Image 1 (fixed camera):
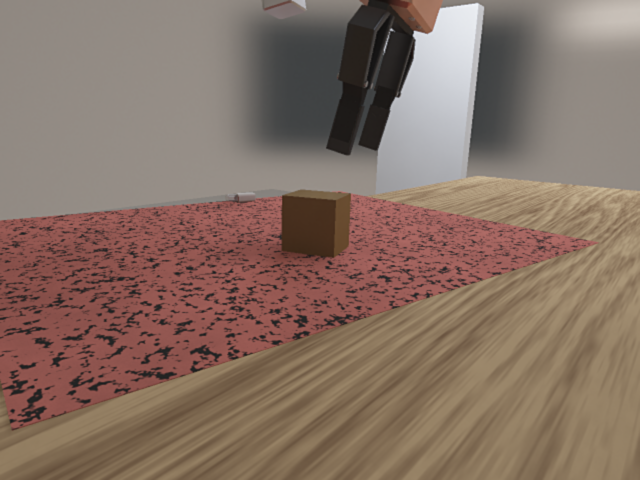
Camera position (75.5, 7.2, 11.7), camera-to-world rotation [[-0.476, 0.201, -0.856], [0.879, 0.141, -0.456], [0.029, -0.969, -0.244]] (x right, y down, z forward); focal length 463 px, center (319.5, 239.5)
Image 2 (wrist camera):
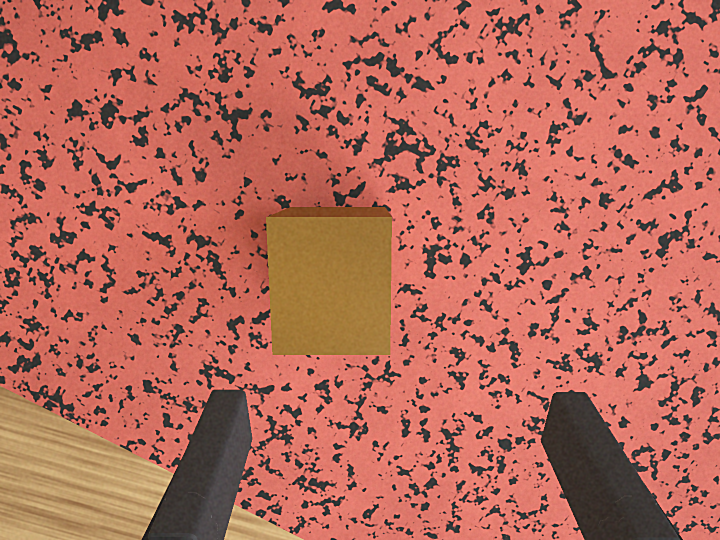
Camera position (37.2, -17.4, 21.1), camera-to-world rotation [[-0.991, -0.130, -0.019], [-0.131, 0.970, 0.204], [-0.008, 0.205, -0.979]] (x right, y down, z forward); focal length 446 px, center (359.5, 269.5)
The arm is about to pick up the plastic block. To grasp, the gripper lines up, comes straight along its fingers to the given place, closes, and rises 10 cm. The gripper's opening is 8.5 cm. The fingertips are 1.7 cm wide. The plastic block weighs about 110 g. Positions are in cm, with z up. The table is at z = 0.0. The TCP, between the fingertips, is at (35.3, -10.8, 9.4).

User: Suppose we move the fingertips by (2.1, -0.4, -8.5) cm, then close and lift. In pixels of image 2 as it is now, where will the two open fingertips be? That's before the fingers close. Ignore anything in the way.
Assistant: (250, 308) and (430, 309)

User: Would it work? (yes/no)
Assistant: yes

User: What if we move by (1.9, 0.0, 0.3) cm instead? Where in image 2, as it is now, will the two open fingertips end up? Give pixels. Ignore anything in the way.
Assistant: (179, 412) and (482, 414)

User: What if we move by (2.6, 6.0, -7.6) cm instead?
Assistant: (226, 439) and (402, 440)

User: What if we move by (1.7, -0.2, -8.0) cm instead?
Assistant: (256, 316) and (440, 317)

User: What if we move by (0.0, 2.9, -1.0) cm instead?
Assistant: (250, 479) and (513, 481)

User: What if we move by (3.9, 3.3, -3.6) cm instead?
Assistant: (162, 432) and (386, 434)

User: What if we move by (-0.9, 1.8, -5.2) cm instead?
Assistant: (299, 391) and (507, 392)

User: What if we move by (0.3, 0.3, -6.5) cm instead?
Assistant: (279, 341) and (476, 342)

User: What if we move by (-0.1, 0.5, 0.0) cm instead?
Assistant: (250, 430) and (544, 432)
